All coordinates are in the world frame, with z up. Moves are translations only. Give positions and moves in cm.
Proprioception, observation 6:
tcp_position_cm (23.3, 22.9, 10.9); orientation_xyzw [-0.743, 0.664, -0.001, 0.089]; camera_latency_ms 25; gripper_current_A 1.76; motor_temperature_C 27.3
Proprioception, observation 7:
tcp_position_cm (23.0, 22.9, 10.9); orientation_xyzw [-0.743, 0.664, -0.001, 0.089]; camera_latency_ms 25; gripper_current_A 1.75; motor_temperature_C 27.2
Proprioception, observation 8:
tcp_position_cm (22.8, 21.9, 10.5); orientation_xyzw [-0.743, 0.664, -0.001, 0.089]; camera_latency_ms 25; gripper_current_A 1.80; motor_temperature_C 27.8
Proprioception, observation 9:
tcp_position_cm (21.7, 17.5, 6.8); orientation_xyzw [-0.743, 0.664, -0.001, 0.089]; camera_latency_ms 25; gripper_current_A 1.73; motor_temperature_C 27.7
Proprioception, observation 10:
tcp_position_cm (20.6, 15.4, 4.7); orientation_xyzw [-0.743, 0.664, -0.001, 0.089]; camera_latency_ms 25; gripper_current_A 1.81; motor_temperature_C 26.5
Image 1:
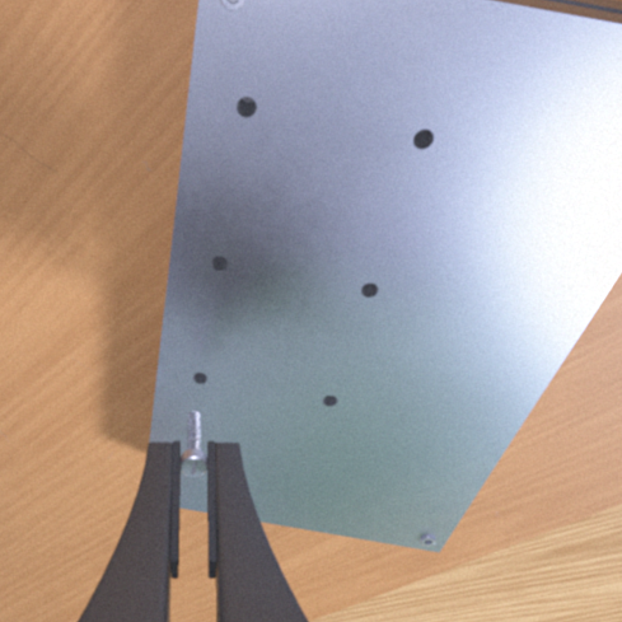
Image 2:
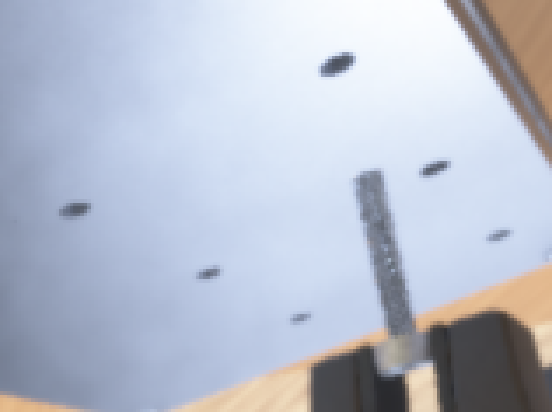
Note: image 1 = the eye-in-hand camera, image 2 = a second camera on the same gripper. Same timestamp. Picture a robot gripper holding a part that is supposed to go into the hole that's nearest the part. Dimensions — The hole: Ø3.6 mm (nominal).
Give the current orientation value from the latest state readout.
[-0.743, 0.664, -0.001, 0.089]

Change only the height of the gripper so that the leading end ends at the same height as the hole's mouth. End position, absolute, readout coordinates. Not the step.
(20.6, 15.4, 3.5)
